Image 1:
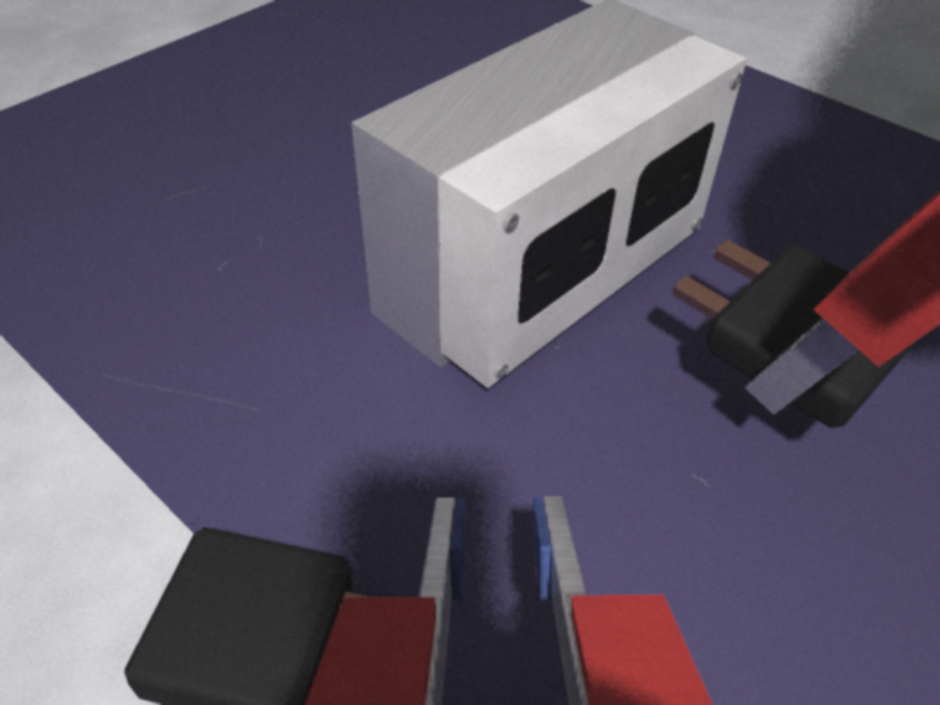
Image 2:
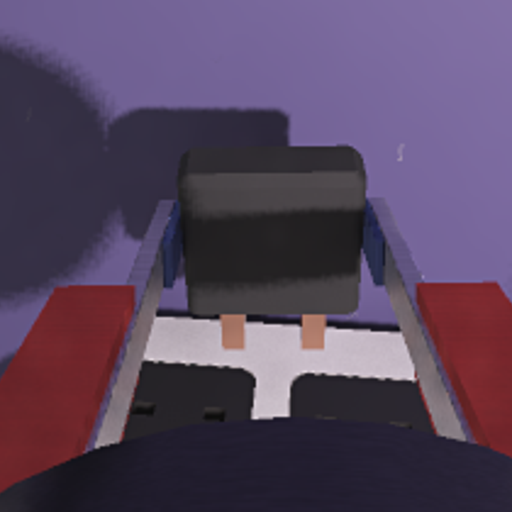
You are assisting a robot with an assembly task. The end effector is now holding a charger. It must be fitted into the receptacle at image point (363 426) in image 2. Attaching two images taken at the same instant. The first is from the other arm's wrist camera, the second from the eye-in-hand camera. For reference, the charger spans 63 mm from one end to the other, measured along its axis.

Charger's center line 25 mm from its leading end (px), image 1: (767, 305)
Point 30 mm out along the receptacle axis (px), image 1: (641, 303)
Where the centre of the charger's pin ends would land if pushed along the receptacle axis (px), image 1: (619, 220)
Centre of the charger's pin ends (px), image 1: (698, 266)
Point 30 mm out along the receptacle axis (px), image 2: (368, 356)
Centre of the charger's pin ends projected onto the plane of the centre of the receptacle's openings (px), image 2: (274, 420)
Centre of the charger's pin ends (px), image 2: (273, 345)
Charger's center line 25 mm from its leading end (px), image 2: (272, 278)
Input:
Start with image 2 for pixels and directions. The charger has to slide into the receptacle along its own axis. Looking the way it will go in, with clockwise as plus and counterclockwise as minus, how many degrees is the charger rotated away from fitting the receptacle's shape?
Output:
-6°
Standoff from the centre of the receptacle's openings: 0.0323 m
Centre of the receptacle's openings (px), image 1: (567, 257)
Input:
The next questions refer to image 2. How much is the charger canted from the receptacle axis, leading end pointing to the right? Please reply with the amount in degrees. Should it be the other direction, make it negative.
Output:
0
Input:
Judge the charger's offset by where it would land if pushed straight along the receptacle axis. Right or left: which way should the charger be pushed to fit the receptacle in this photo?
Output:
It should be pushed to the right.
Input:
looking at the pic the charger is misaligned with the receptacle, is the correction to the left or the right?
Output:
to the right
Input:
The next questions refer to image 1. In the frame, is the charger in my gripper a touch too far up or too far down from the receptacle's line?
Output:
up
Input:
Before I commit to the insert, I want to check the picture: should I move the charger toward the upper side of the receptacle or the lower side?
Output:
Move it toward the lower side in the picture.
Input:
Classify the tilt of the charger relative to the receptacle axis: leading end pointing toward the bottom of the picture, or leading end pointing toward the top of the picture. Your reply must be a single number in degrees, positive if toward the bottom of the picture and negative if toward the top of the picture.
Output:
0
